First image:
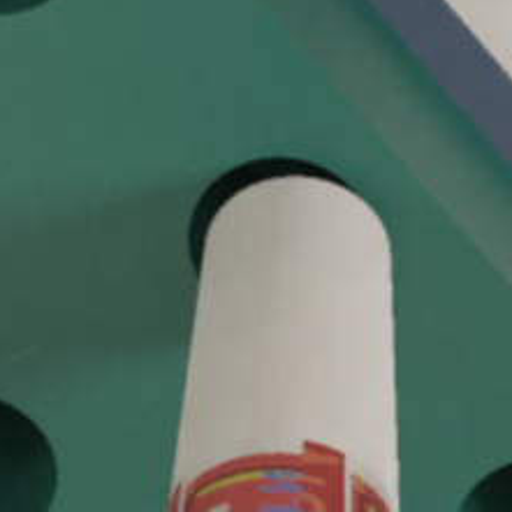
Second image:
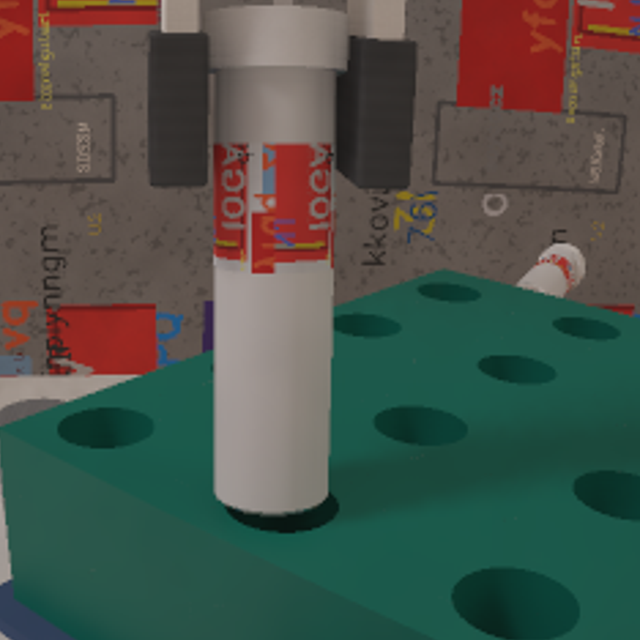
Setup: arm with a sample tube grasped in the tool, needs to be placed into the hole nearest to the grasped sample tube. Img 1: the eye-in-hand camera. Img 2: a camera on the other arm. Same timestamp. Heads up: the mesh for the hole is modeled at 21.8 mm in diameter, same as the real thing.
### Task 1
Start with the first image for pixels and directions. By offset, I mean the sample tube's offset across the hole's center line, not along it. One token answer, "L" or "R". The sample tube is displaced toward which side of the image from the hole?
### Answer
R
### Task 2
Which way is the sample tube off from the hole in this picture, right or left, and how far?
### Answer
Right, 2.0 mm
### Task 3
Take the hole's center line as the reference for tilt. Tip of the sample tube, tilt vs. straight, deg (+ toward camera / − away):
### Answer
8°
